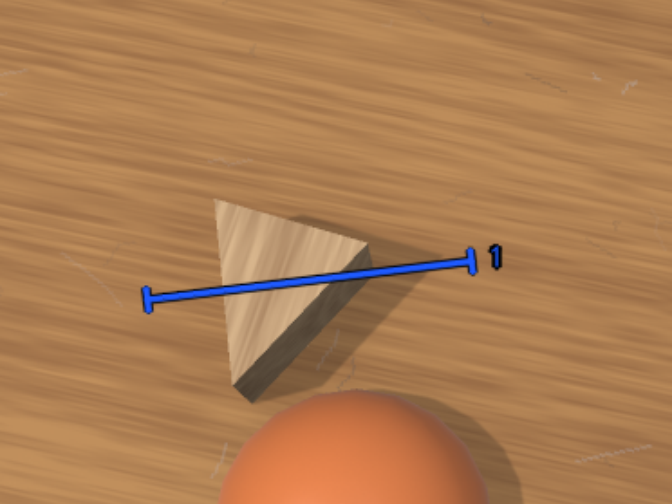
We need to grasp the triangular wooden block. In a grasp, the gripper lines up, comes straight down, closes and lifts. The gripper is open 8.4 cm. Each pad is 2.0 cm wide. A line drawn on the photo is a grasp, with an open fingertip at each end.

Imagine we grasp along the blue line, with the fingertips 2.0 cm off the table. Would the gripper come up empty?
No
